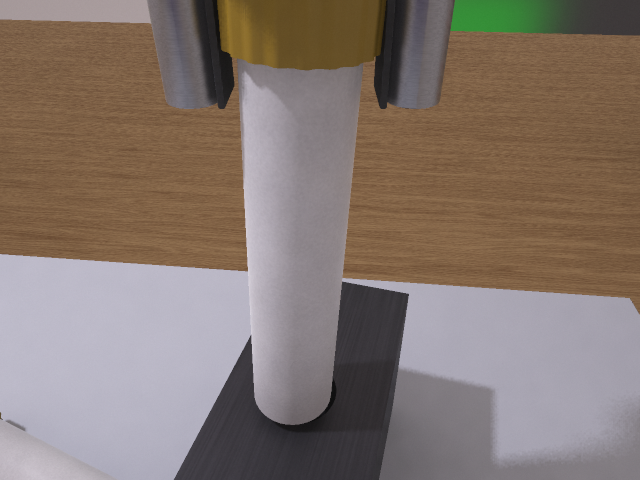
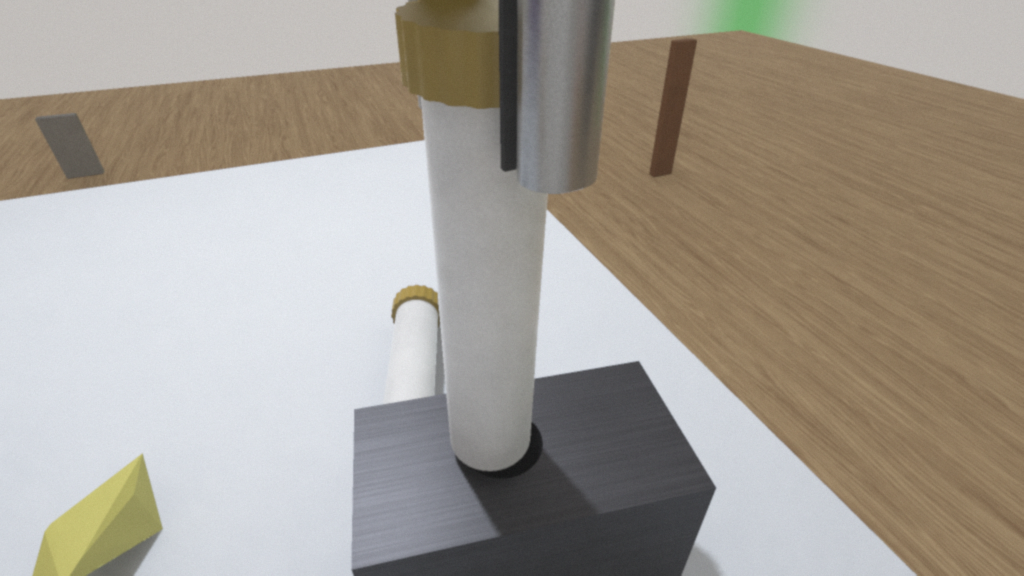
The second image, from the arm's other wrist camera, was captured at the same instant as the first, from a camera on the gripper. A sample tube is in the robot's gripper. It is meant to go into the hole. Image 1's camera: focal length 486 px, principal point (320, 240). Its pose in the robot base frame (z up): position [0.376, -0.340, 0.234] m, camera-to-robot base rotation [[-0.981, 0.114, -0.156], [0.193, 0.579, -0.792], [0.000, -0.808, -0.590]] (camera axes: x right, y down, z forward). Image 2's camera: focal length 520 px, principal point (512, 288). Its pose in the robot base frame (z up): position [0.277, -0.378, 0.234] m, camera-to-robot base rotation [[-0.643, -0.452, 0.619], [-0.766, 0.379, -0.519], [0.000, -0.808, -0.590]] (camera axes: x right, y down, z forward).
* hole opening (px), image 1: (298, 389)
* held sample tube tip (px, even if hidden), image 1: (292, 392)
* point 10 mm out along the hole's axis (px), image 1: (297, 371)
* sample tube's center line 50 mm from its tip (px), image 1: (295, 281)
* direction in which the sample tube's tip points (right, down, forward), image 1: [-0.05, 0.81, 0.59]
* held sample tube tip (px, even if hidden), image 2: (490, 436)
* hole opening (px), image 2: (502, 442)
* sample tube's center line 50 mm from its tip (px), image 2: (489, 323)
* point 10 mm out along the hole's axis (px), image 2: (502, 422)
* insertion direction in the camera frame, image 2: [0.00, 0.81, 0.59]
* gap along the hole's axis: 3.4 mm
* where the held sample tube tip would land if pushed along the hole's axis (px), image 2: (490, 443)
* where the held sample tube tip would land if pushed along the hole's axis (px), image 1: (293, 398)
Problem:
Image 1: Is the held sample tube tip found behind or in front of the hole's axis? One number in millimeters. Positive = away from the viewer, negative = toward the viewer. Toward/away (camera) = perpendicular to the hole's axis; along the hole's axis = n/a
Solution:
-3.4
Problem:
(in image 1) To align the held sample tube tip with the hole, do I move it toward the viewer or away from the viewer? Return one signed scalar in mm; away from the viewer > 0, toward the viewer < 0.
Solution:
3.4
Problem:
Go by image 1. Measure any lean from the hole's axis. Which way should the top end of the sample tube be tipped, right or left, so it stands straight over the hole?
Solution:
It should be tipped left.
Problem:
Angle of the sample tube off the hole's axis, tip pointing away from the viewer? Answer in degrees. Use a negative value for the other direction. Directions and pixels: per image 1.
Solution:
0
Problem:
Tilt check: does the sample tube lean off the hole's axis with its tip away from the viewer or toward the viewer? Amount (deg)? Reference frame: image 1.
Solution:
0 degrees
